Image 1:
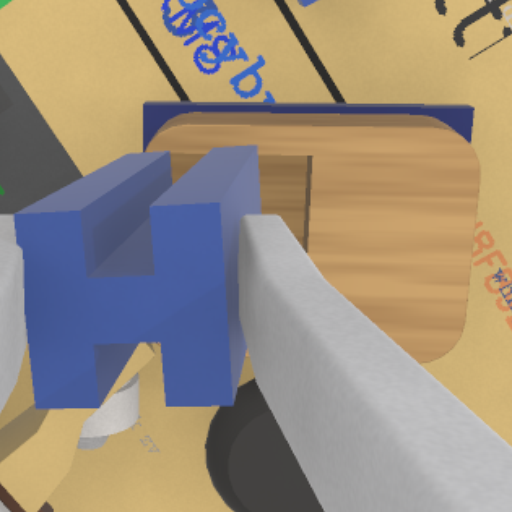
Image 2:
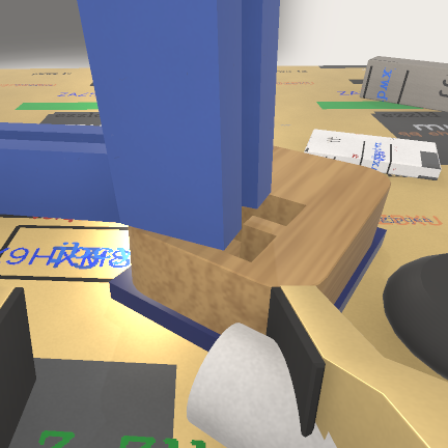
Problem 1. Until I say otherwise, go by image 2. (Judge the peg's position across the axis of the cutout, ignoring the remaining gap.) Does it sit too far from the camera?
No.
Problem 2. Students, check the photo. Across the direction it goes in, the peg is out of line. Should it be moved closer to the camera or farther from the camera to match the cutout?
Farther
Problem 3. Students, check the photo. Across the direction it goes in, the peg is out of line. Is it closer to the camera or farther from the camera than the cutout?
Closer
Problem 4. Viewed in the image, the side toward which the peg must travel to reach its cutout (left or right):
Right
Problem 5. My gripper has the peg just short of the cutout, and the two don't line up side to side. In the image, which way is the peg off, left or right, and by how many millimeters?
Left, 7.2 mm
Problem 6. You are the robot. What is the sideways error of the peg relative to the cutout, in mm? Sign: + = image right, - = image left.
-7.2 mm
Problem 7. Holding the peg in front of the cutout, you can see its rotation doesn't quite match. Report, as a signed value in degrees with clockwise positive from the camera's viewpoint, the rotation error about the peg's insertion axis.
-5 degrees
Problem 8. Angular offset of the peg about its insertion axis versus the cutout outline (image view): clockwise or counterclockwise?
counterclockwise
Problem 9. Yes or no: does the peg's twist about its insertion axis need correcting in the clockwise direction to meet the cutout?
Yes
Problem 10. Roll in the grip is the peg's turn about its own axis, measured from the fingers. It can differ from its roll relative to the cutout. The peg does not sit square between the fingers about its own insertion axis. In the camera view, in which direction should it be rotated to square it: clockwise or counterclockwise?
Clockwise
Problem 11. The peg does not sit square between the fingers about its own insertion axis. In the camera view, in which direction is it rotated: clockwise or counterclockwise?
Counterclockwise
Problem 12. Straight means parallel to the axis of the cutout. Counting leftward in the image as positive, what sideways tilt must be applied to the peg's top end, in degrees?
-5°
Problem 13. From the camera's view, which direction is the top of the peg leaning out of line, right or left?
Left
